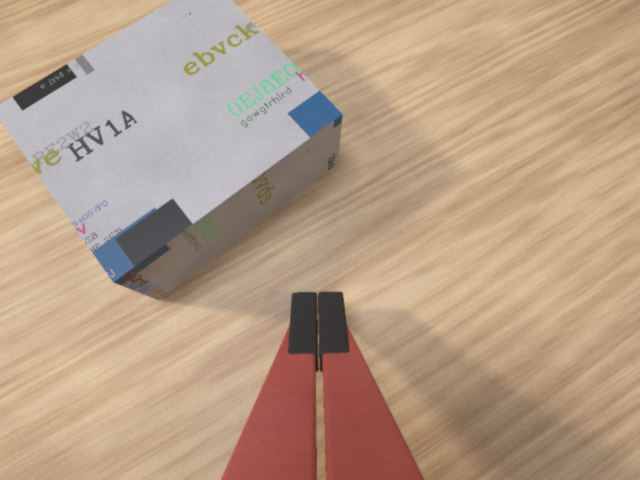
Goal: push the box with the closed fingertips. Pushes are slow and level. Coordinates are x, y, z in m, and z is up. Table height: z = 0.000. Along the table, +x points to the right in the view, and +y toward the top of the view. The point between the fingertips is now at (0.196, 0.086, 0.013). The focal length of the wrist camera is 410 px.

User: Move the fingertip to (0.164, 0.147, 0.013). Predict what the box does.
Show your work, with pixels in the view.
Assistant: The push goes from (317, 300) to (230, 134).
In the view, it goes mostly up.
The center of mass is at (183, 139). Projected to the push's height, it's at (187, 144).
The push's line passes right of the center of mass.
Pushing up, right of the center of mass, turns it counterclockwise.
Answer: It slides, and turns counterclockwise by about 15° (seen from above).
